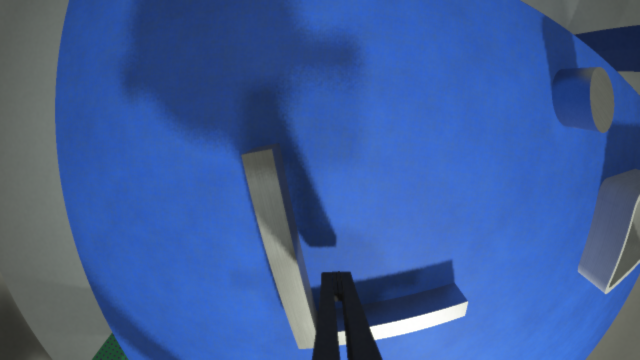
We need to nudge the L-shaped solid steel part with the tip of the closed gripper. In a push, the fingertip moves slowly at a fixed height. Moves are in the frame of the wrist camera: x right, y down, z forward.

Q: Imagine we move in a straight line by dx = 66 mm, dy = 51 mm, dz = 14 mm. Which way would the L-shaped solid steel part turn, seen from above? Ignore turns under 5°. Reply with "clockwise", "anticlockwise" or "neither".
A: clockwise

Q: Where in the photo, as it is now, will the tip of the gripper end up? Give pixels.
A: (422, 324)

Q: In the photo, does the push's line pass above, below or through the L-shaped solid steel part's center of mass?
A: Above it

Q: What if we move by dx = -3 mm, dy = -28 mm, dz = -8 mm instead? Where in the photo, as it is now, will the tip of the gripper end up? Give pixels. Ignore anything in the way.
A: (331, 232)

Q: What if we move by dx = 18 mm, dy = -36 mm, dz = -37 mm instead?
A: (383, 226)
